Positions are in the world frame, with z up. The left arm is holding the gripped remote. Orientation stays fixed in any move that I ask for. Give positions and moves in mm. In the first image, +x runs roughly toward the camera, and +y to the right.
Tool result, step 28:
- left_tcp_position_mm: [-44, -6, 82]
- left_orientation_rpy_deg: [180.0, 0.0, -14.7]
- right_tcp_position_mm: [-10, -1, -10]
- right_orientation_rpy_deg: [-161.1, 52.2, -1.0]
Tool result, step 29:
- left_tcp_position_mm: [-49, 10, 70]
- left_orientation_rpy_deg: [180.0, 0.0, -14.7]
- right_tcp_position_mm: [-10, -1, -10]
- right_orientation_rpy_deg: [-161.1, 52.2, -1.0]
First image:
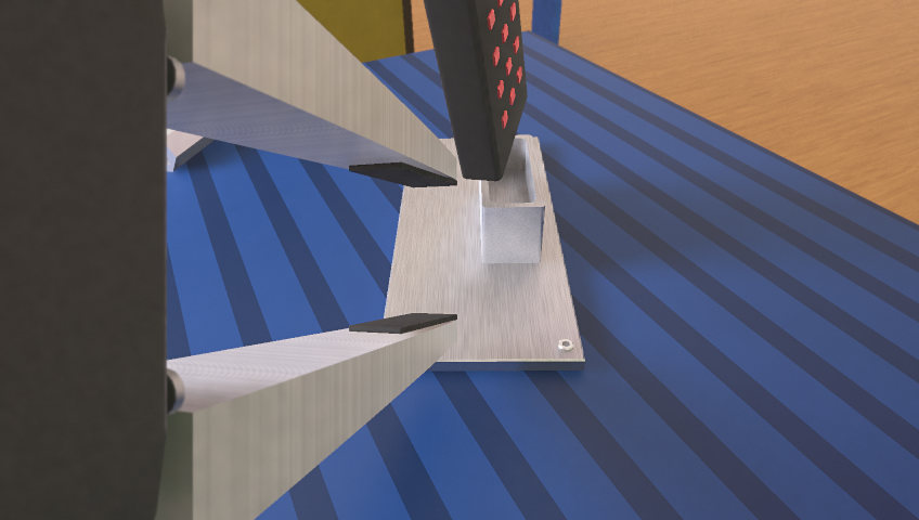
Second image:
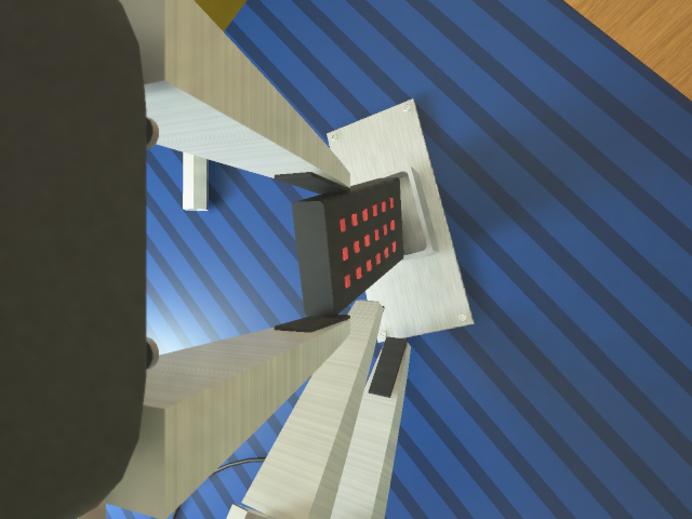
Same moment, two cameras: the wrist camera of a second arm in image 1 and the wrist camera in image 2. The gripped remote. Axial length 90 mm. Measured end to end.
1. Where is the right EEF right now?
[-10, -1, -10]
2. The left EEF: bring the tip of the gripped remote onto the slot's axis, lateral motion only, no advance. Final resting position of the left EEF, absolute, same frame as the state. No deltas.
[-53, 15, 70]
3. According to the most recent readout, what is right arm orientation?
[-161.1, 52.2, -1.0]
